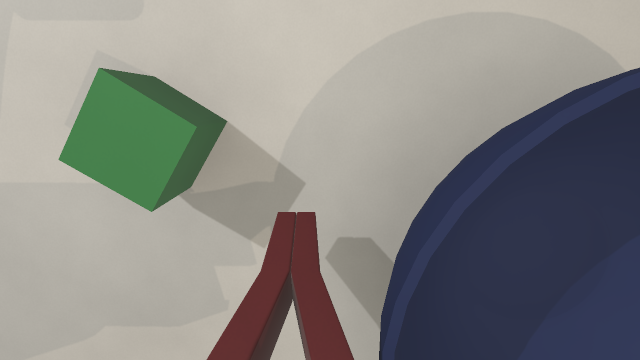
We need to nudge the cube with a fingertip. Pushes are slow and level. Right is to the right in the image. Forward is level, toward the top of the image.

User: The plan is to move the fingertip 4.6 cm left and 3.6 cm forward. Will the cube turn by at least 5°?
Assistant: Yes
